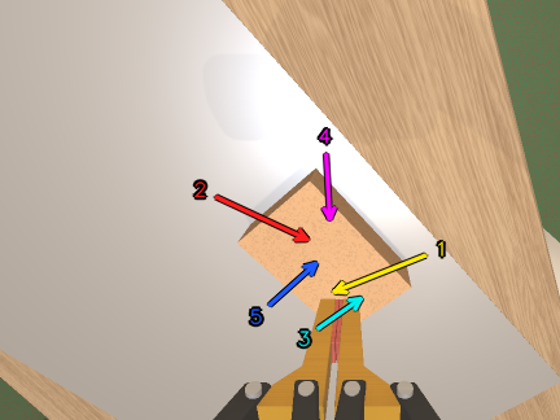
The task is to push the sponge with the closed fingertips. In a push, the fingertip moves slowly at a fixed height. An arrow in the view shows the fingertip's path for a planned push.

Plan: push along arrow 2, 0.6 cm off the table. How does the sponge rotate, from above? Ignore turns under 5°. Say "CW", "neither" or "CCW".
neither
